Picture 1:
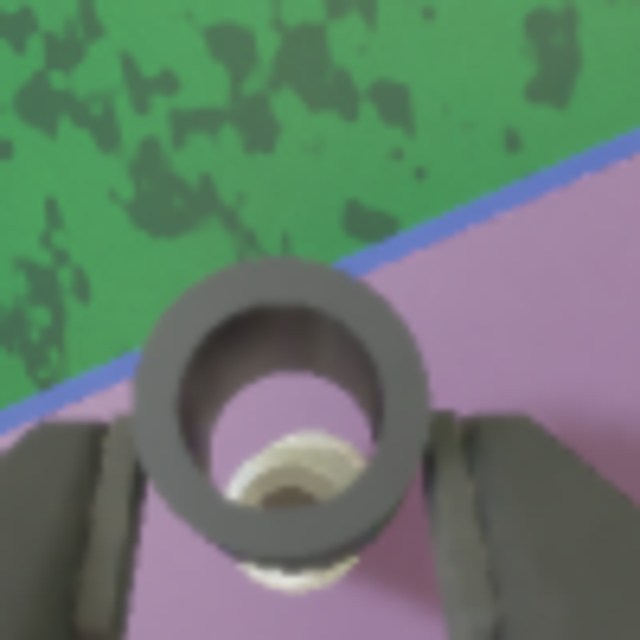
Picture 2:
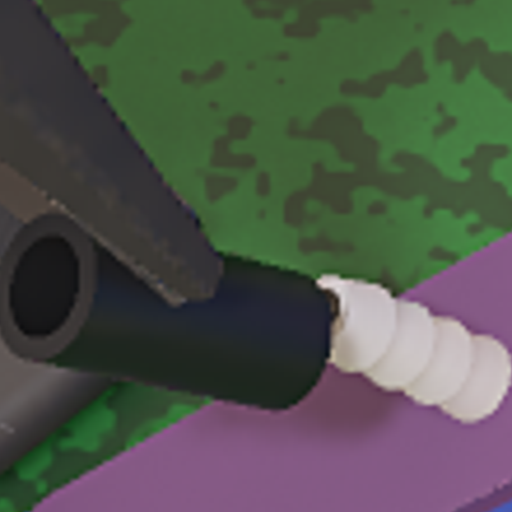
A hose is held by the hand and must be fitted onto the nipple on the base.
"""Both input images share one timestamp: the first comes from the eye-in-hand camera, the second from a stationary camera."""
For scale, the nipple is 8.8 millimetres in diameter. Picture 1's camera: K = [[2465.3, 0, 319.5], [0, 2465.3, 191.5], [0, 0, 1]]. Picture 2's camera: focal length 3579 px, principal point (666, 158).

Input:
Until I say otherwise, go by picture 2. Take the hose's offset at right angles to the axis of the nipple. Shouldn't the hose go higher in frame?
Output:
Yes
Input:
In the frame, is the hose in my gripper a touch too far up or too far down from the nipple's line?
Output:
down
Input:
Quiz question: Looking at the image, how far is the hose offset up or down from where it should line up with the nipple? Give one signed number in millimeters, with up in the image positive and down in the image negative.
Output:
-4.1 mm
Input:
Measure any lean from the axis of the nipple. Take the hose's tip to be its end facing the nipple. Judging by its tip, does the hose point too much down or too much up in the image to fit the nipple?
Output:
up
